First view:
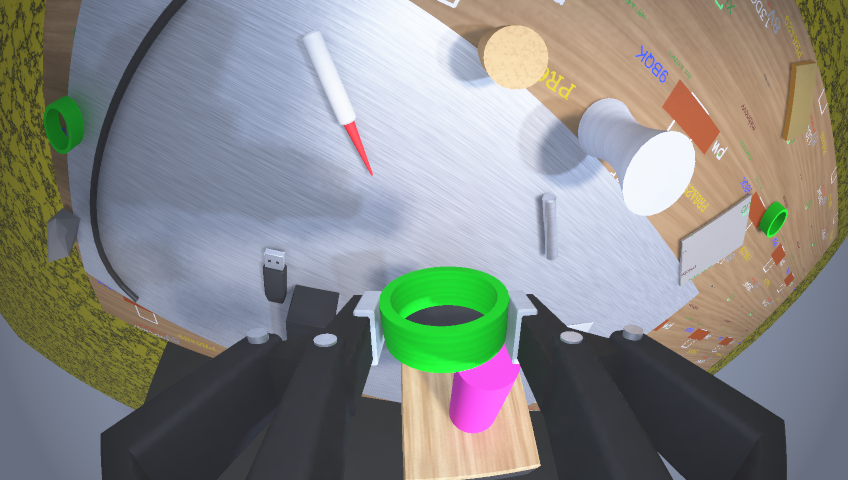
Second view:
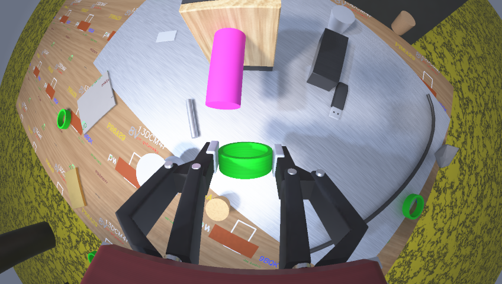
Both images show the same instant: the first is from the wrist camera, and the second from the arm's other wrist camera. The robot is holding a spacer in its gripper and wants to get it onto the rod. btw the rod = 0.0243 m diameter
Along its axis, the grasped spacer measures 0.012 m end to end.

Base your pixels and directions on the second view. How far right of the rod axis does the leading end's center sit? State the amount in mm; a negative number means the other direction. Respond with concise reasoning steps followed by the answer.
Leading end at x=245, y=149, rod at x=222, y=105
Gap along the axis ≈ 28.7 mm
Pushed straight on, it lands at x=247, y=105
Its miss has a component of 24.8 px right
Scale that way ≈ 1.5 px/mm
Offset = 24.8 / 1.5 = 16.5 mm
Answer: 16.5

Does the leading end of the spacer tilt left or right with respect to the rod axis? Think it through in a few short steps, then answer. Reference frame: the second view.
Leading end at x=245, y=149
10 mm back along its center line: x=245, y=163
If it were straight, that would be at x=244, y=164
The difference has a component of 1.2 px right
At about 1.55 px/mm, that's 1.2 / 1.55 = 0.8 mm
Its tail end leans asin(0.8 / 10) = 5° that way, so its leading end points left
Answer: Left

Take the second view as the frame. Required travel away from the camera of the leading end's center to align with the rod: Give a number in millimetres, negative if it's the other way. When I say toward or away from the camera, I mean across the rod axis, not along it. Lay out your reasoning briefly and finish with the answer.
The second view: leading end at x=245, y=149, rod at x=222, y=105
The first view: leading end at x=445, y=331, rod at x=488, y=360
Let g be the gap along the axis, d the offset away from the second view's camera, and s the offset to the right in the second view
s ≈ 16.6 mm
In the second view it looks 26.1 mm out along the axis: 0.97 g + 0.23 d - 0.01 s = 26.1
In the first view it looks 4.8 mm out along the axis: 0.5 g + 0.84 d - 0.23 s = 4.8
Solving: g = 28.7 mm, d = -6.8 mm
Answer: 6.8

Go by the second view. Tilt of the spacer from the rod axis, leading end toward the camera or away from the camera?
Toward
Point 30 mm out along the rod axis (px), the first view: x=502, y=312
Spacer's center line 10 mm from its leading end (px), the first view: x=444, y=302
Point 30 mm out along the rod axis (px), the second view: x=219, y=149
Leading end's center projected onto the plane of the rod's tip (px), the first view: x=442, y=375

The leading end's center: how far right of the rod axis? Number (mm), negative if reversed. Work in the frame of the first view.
-15.5

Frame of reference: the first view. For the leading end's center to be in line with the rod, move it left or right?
Right
